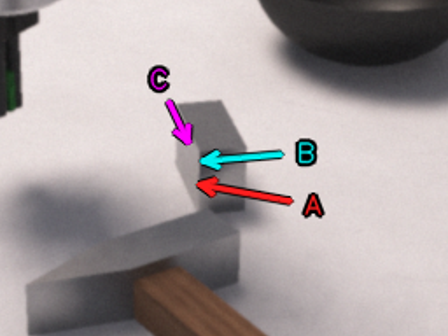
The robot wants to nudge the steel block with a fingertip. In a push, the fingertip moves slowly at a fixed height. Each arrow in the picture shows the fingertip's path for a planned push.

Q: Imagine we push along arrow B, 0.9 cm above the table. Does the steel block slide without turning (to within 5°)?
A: No.
